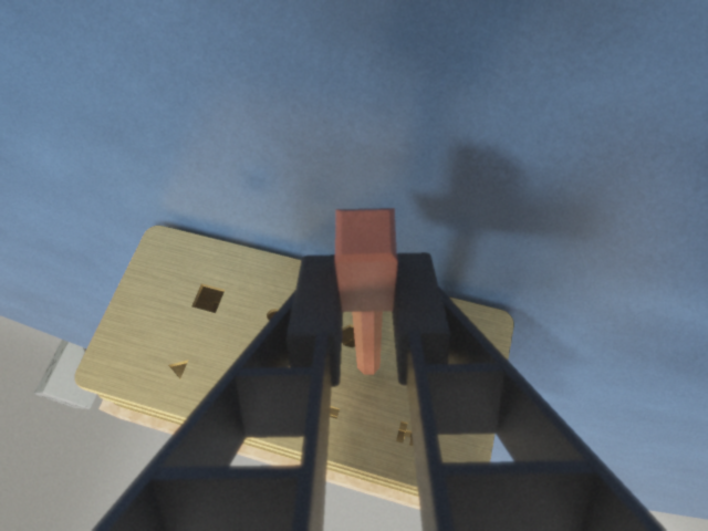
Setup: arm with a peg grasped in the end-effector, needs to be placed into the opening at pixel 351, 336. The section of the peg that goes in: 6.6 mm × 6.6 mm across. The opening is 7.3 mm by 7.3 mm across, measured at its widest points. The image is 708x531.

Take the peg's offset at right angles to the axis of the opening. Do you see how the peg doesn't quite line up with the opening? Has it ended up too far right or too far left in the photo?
It's ended up too far right.
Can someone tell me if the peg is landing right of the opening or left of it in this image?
It's landing right of it.
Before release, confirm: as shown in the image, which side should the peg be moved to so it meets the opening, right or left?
Left
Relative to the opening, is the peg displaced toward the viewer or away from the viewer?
Toward the viewer
